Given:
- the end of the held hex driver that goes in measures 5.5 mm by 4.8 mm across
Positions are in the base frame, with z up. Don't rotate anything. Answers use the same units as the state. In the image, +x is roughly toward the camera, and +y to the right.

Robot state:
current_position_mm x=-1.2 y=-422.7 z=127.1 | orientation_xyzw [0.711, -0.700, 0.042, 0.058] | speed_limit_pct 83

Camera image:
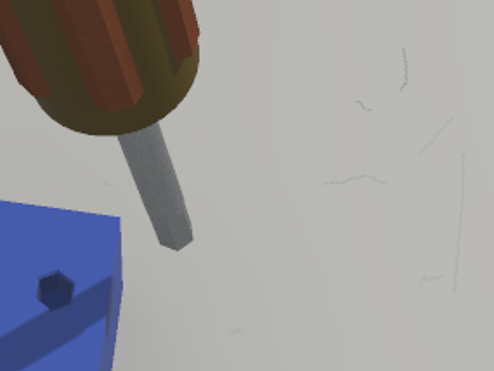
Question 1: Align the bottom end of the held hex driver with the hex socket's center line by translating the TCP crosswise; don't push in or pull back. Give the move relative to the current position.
x=5.4 y=-18.2 z=0.0
